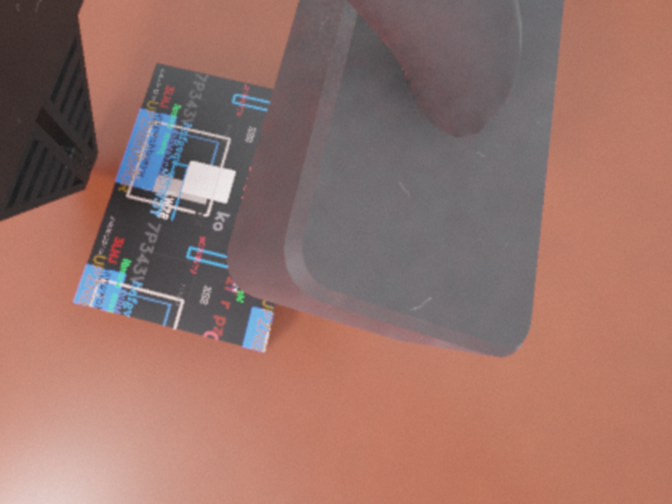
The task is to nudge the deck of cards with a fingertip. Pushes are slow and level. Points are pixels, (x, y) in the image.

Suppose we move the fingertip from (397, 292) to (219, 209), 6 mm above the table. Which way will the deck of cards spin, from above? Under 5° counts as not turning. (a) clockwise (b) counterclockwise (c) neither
c
